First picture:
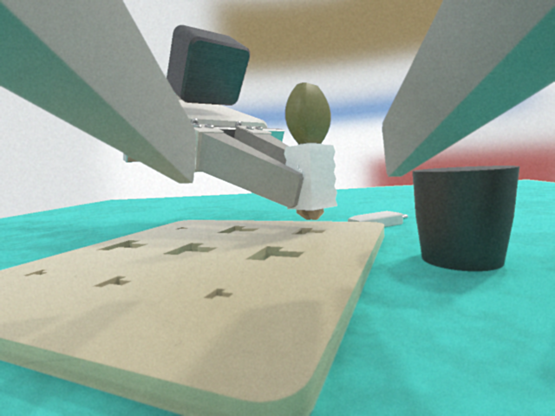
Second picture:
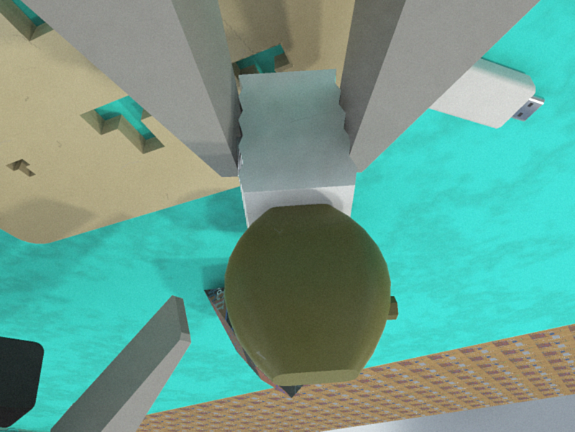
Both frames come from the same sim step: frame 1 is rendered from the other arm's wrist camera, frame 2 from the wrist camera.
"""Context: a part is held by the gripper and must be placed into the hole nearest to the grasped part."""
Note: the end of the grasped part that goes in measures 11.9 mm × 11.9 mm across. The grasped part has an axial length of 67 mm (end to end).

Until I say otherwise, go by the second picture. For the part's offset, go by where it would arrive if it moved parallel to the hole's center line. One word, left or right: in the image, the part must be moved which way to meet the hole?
left
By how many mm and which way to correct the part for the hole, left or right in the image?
5 mm left
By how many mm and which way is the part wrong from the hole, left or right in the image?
5 mm right
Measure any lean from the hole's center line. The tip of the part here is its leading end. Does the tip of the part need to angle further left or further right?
Further right
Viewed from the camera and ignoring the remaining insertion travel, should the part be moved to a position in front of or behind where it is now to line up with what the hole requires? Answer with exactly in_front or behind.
behind
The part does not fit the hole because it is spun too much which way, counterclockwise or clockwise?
clockwise
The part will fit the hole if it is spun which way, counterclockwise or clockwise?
counterclockwise
